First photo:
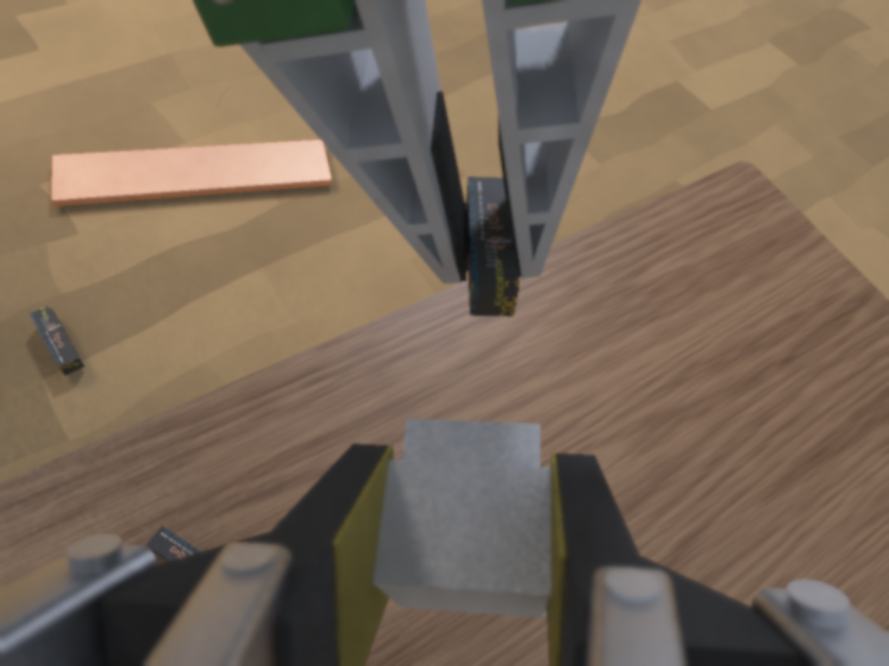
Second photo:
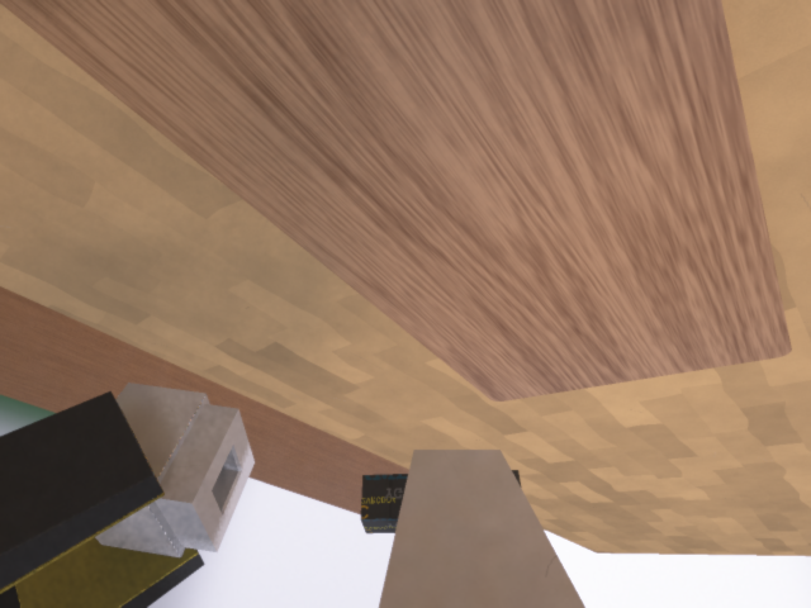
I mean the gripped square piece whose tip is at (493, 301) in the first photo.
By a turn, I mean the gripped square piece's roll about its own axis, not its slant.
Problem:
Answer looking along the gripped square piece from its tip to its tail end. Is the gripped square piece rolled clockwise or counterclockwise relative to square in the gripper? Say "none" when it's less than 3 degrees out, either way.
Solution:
clockwise
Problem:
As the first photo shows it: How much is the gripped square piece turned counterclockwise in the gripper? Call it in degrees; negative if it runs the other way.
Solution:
-12
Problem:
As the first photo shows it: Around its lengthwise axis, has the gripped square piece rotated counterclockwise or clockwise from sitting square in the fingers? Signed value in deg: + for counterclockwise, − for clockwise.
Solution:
-12
